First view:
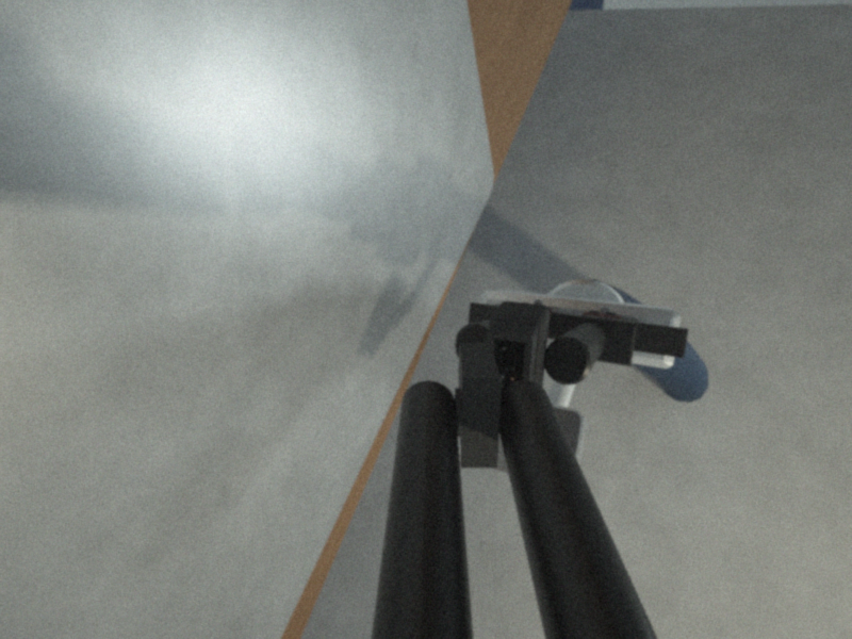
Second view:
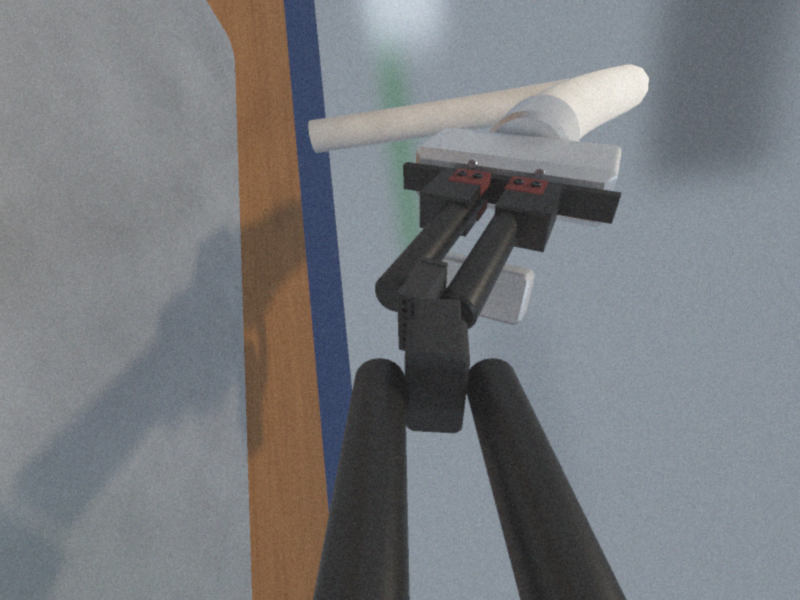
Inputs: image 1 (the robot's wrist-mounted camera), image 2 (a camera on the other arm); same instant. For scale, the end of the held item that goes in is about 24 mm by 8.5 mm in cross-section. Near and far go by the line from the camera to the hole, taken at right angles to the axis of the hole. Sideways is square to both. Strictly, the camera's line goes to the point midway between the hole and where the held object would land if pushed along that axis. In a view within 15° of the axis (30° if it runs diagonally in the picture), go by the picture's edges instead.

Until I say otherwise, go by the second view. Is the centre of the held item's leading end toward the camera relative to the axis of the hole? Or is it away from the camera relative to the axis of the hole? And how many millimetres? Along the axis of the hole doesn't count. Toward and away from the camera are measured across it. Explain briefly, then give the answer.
Leading end at (409, 326), hole at (436, 335)
Gap along the axis ≈ 4.1 mm
Pushed straight in, it lands at (408, 335)
Its miss has a component of 1.0 px away from the camera
Scale that way ≈ 2.4 px/mm
Offset = 1.0 / 2.4 = 0.4 mm
So: away, 0.4 mm
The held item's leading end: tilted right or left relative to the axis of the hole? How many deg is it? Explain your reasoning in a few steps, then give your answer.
Leading end at (409, 326)
20 mm back along its center line: (433, 291)
If it were straight, that would be at (412, 289)
The difference has a component of 20.5 px right
At about 2.85 px/mm, that's 20.5 / 2.85 = 7.2 mm
Its back end leans asin(7.2 / 20) = 21° that way, so its leading end points left
So: left, 21 degrees
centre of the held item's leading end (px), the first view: (473, 381)
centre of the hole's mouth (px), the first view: (506, 380)
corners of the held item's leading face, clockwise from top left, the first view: (458, 342), (490, 342), (487, 417), (458, 417)
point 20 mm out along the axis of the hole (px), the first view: (488, 418)
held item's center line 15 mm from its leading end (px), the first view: (478, 411)
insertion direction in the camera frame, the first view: [0.38, -0.35, 0.86]
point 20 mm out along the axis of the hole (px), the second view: (436, 296)
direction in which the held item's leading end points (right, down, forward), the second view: [-0.43, 0.56, -0.71]
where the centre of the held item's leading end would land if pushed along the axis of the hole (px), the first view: (477, 374)
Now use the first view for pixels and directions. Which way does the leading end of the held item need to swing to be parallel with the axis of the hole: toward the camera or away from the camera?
toward
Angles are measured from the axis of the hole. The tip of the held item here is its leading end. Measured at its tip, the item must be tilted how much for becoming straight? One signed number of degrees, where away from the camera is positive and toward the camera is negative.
-8°
